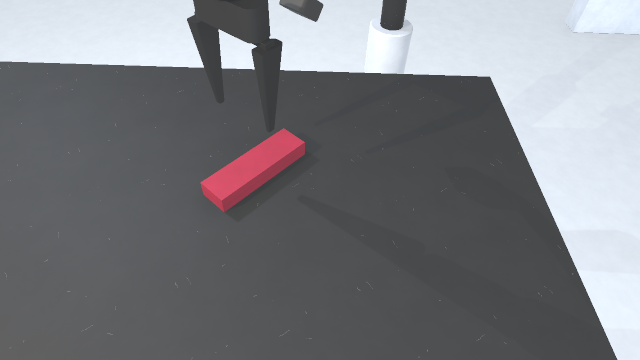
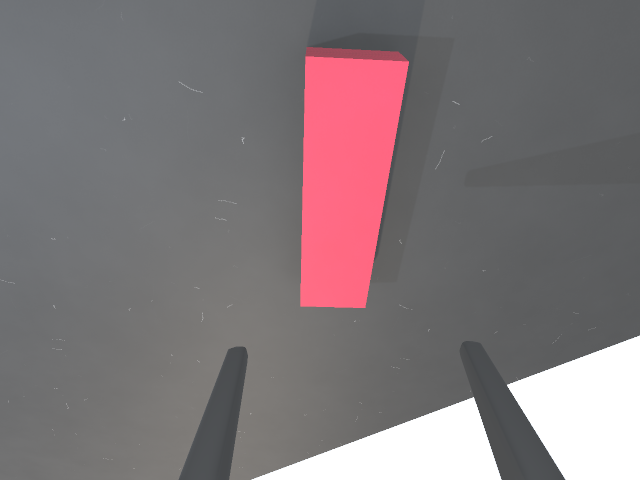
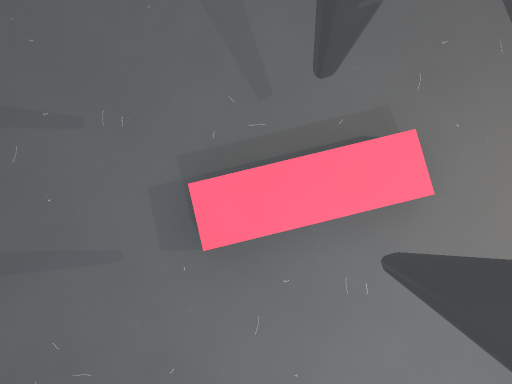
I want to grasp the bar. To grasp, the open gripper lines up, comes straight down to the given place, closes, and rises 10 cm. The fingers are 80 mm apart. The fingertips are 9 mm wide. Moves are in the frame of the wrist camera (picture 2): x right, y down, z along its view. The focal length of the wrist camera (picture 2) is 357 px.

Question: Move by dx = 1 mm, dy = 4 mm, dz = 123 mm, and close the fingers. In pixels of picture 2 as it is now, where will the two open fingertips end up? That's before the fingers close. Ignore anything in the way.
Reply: (283, 304) and (394, 301)

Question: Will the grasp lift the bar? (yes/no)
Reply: no
